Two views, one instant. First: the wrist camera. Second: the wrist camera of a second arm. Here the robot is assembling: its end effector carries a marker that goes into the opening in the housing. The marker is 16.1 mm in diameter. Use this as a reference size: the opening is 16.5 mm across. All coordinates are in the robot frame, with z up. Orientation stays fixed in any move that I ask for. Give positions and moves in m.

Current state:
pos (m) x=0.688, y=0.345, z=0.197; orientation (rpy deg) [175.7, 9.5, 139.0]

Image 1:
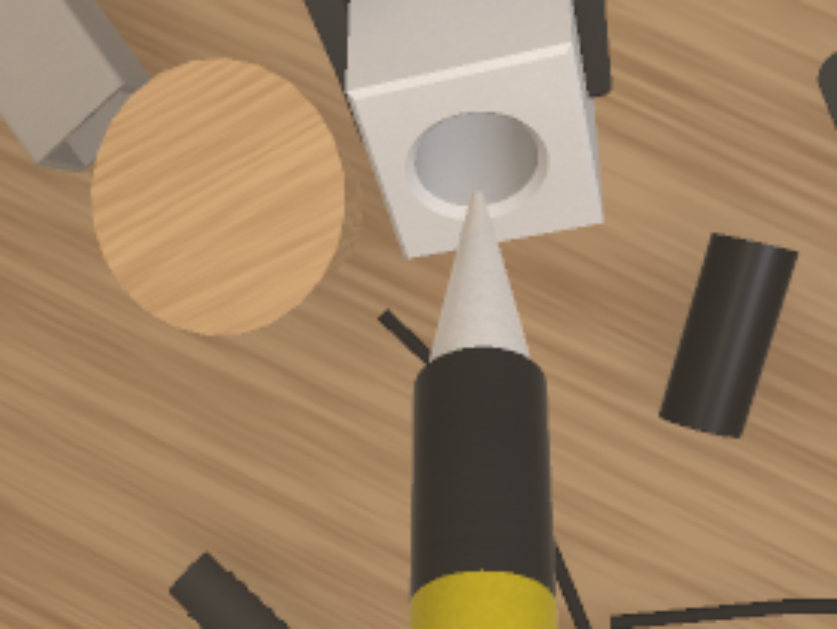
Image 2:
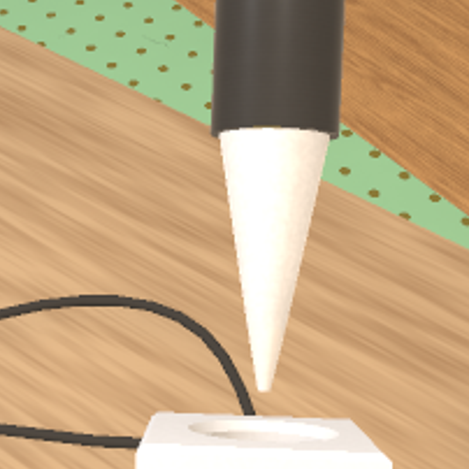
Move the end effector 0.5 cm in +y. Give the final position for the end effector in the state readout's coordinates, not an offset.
x=0.688, y=0.350, z=0.197
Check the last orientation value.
[175.7, 9.5, 139.0]
